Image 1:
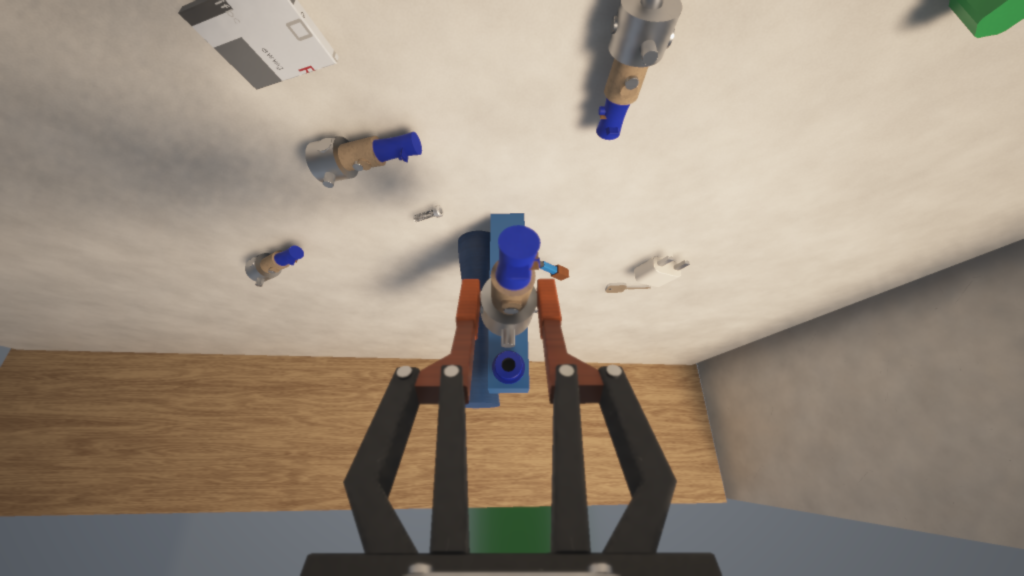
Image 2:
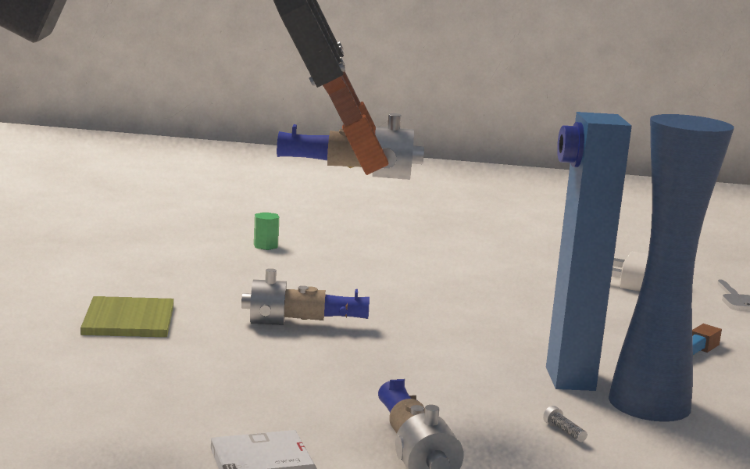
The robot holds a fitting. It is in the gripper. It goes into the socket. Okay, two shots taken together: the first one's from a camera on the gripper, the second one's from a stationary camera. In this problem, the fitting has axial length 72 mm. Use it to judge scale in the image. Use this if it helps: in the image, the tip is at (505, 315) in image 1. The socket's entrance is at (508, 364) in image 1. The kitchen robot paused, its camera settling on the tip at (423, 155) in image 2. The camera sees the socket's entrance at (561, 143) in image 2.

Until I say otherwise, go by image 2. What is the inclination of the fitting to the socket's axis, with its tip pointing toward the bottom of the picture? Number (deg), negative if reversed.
1
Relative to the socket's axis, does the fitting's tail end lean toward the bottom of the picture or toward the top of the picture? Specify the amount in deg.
1° up
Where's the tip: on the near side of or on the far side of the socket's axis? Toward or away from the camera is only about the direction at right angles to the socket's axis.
Far side
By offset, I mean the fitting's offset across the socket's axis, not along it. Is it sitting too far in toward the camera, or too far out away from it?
Too far out away from it
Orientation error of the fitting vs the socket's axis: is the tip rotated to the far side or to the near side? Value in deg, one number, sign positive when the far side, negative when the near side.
-4
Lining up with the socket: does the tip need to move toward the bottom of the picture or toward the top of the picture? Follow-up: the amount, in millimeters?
9.6 mm up
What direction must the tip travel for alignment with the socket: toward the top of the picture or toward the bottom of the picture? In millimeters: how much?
9.6 mm up
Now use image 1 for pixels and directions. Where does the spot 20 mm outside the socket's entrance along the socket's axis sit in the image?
(508, 357)
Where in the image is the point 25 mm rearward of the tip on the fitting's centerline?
(509, 297)
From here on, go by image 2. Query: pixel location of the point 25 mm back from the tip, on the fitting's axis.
(373, 151)
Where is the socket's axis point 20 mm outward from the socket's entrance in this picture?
(521, 141)
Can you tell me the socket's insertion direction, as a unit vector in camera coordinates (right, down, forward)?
[1.00, 0.05, 0.06]
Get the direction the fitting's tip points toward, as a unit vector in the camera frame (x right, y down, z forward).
[1.00, 0.08, -0.01]
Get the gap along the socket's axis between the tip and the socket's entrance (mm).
68.3
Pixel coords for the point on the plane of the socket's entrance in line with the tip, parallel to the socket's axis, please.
(559, 163)
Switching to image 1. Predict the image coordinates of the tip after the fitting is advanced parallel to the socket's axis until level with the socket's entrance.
(506, 350)
